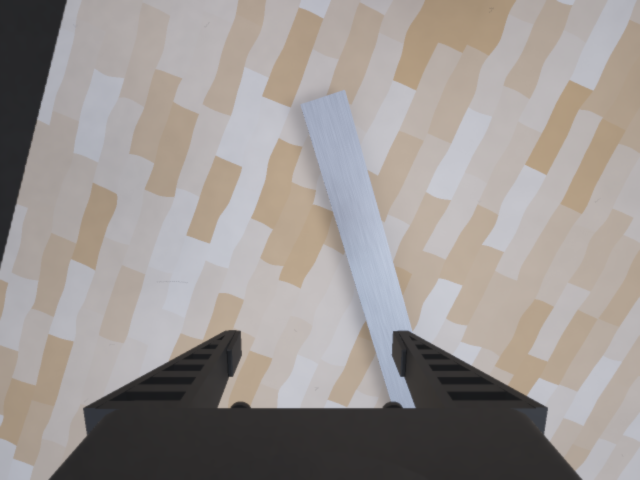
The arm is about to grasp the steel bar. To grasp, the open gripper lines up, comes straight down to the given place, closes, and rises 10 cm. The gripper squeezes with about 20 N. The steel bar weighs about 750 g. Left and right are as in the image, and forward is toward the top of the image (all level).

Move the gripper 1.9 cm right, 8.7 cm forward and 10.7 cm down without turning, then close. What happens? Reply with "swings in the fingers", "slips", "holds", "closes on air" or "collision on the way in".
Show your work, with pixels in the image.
Open fingertips: (301, 136) and (391, 137)
Their height above the table: 0.6 cm
Way in: clear.
The fingers overlap it by 0.7 cm from their tips.
Width at the pads: 3.1 cm
Once gripped, the pads press on it about 15° from head-on.
Weight: about 750 g
Center of mass: (375, 282), 10.2 cm horizontally from the middle of where it's gripped
That's more twist than the pads can resist.
Answer: swings in the fingers
